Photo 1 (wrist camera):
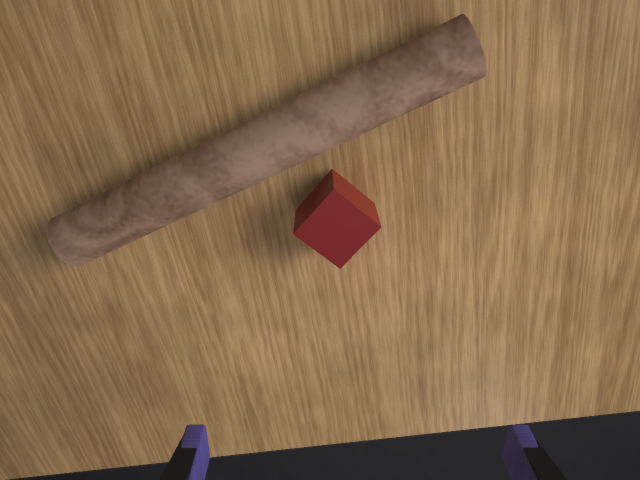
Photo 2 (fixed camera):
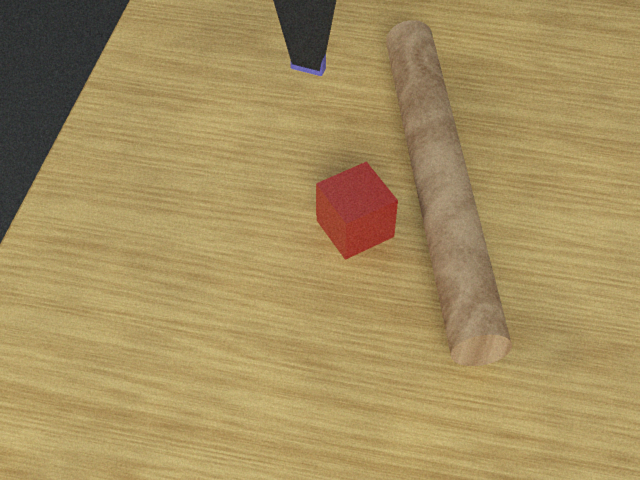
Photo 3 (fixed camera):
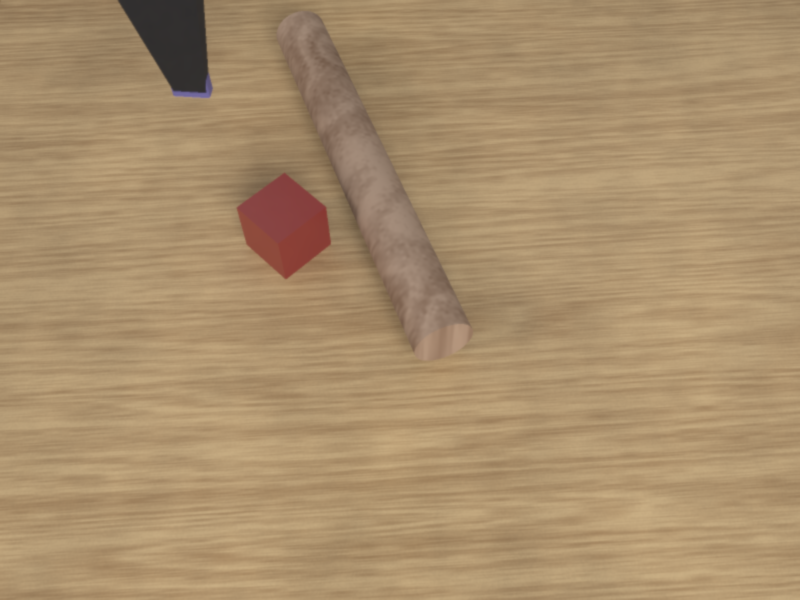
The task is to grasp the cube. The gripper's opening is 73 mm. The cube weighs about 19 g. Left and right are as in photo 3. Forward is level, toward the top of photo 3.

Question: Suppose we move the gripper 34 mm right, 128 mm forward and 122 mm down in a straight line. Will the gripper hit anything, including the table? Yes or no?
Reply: Yes
